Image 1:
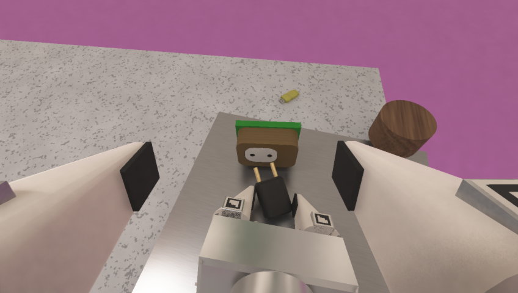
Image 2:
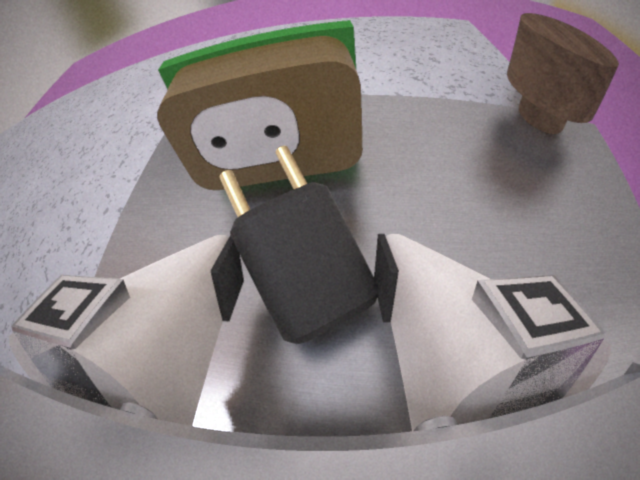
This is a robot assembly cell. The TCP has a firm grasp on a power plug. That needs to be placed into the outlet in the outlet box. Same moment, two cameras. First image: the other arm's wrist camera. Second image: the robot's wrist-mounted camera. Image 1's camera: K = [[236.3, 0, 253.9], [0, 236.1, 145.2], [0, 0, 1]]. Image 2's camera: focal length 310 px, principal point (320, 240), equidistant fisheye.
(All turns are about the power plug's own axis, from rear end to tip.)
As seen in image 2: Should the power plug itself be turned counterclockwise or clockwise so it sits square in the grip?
counterclockwise

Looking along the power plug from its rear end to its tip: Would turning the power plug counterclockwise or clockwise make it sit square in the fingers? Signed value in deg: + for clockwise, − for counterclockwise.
-11

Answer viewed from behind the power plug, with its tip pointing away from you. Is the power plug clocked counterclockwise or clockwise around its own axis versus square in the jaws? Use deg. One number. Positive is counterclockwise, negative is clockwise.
-11

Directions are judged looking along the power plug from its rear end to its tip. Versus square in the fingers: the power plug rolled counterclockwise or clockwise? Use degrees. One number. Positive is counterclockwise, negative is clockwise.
-11
